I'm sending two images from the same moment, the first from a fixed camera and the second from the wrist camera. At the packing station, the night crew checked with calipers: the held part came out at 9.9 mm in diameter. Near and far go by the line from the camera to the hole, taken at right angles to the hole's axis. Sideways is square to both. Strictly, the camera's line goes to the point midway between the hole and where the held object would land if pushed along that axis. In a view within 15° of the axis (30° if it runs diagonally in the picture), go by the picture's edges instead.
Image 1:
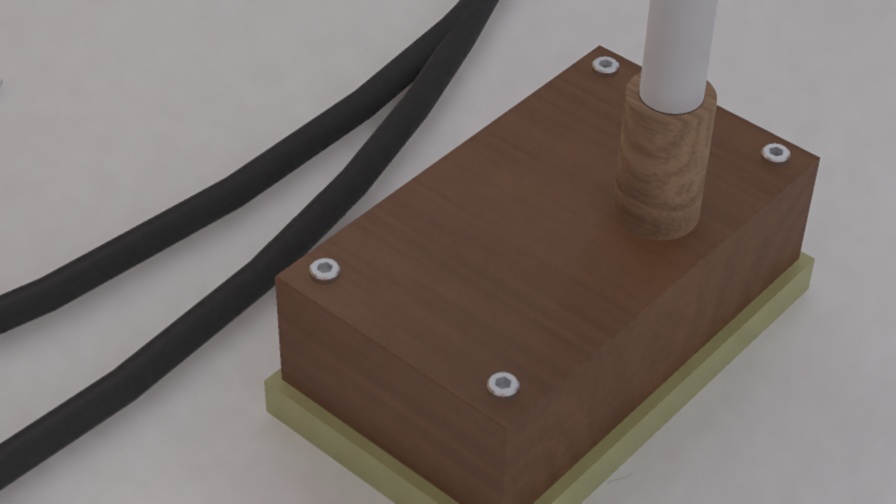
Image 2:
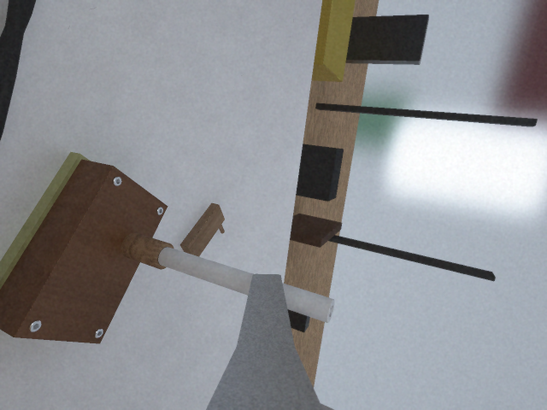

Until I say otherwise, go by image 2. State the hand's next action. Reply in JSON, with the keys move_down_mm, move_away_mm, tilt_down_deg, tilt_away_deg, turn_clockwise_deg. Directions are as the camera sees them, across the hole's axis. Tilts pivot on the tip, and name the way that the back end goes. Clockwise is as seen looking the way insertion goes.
{"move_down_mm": 0.0, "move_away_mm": 0.0, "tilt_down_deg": 0, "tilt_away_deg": 0, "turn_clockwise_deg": 0}
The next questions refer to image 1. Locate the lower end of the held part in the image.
(671, 93)
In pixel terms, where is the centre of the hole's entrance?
(671, 94)
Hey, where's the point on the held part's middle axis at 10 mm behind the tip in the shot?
(678, 40)
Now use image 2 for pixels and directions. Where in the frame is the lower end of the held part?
(165, 256)
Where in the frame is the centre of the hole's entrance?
(164, 256)
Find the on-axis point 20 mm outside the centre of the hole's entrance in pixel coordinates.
(195, 266)
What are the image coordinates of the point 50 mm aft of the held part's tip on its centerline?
(248, 283)
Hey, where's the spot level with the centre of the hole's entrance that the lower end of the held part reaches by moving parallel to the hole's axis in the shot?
(164, 256)
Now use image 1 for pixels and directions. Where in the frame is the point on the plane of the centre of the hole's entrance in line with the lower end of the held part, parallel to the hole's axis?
(671, 94)
